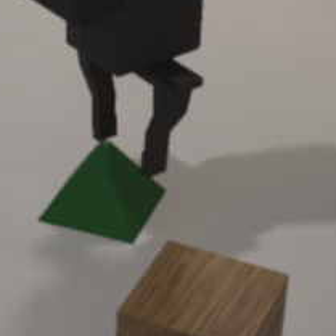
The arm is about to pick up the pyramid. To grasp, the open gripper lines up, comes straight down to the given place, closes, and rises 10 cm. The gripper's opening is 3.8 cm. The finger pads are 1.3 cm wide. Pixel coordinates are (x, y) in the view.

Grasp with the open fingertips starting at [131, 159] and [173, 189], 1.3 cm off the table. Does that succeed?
No.
